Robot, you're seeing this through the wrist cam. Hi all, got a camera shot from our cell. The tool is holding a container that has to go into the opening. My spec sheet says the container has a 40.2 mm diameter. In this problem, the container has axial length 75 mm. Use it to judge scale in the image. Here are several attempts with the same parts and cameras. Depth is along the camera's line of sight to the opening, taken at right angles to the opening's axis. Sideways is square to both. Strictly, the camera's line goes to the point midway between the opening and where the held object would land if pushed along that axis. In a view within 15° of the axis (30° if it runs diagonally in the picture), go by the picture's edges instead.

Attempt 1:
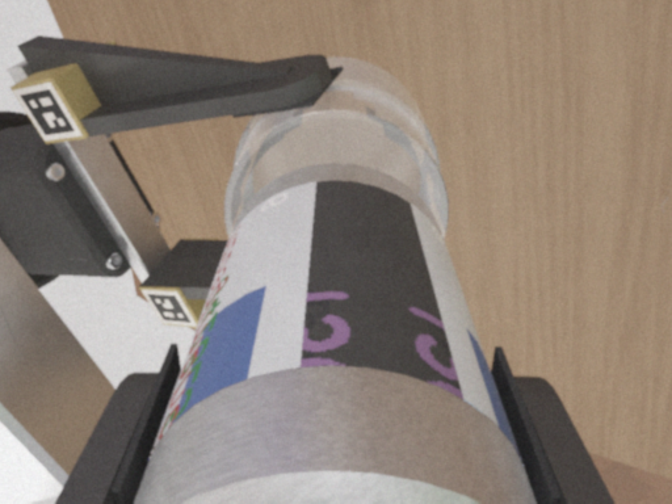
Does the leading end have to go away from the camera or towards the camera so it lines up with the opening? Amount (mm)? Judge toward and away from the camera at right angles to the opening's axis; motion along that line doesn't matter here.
0.0 mm
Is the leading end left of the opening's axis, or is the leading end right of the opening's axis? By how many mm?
0.0 mm
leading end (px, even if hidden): [336, 257]

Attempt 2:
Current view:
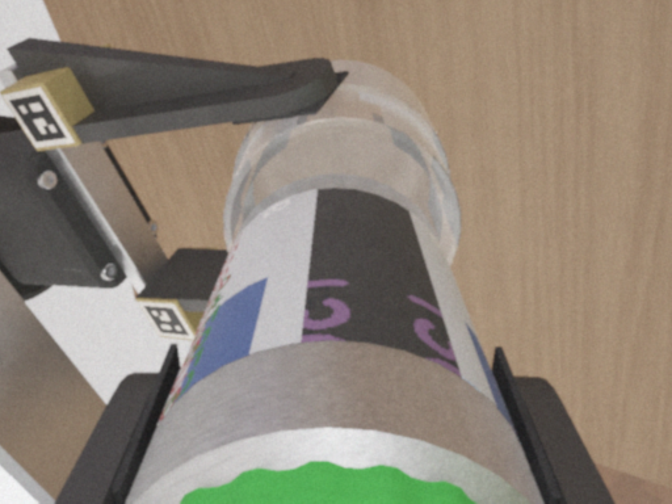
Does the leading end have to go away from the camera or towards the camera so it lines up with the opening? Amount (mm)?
3.4 mm towards
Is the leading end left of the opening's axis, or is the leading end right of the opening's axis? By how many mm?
1.1 mm left
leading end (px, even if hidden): [336, 269]

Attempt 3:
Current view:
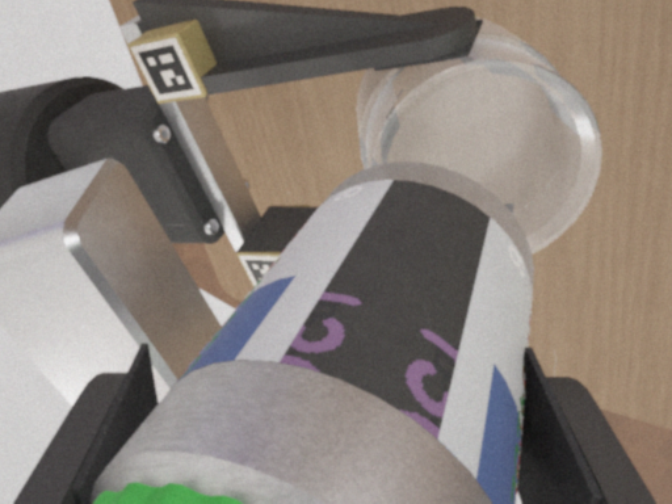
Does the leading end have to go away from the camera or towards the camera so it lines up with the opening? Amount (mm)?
0.7 mm towards
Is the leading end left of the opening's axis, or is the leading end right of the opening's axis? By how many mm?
18.0 mm left
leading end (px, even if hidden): [418, 257]

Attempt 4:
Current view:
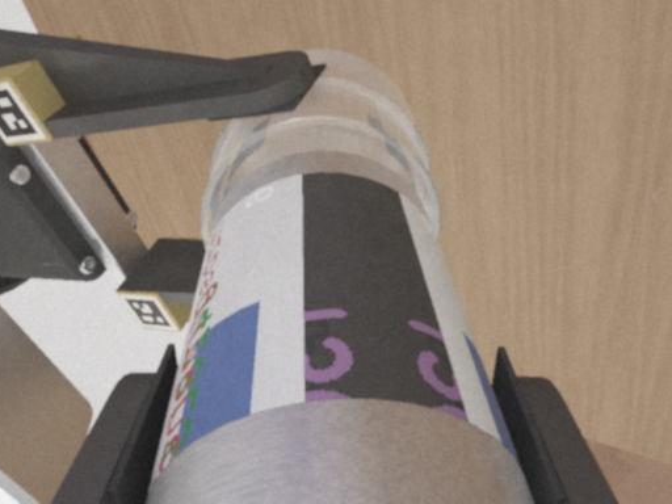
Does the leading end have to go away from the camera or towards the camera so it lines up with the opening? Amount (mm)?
2.4 mm away
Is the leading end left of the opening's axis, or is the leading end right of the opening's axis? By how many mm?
0.1 mm right
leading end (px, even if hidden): [321, 242]

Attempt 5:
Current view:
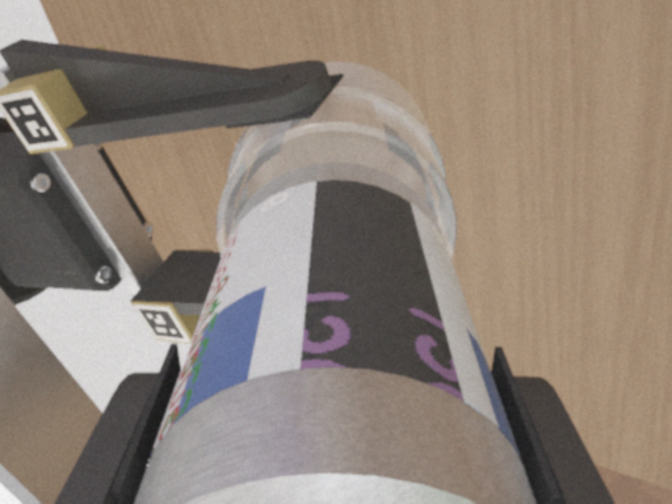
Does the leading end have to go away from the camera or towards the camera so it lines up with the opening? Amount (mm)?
0.0 mm
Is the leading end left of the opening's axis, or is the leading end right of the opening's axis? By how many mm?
0.0 mm
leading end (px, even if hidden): [336, 256]

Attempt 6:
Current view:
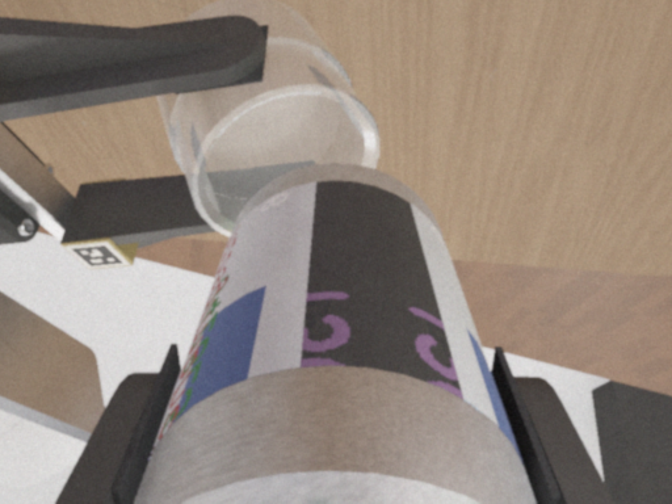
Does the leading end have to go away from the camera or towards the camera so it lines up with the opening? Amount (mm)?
8.3 mm away
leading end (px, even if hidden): [336, 257]

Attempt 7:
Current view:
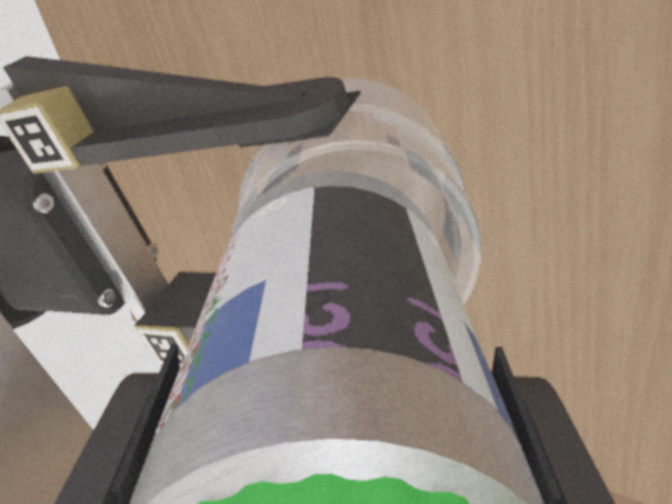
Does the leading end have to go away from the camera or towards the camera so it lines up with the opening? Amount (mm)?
0.5 mm towards
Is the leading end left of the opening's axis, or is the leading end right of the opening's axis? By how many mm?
4.3 mm left
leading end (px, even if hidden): [333, 266]

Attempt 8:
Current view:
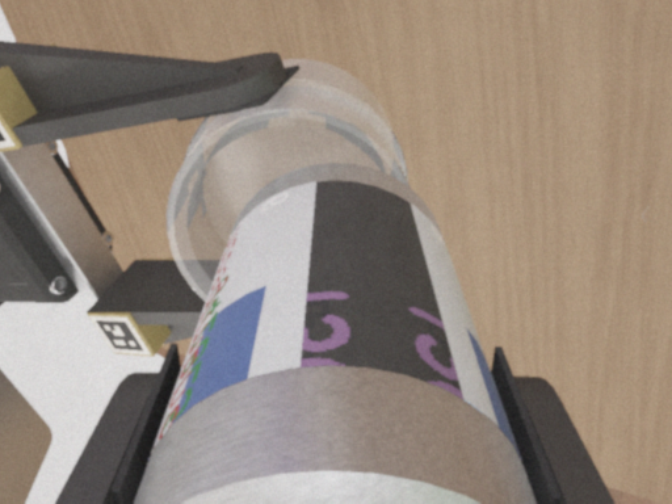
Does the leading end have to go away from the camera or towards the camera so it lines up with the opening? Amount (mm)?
3.4 mm towards
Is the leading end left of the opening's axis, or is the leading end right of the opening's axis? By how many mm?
8.4 mm right
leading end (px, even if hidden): [336, 257]
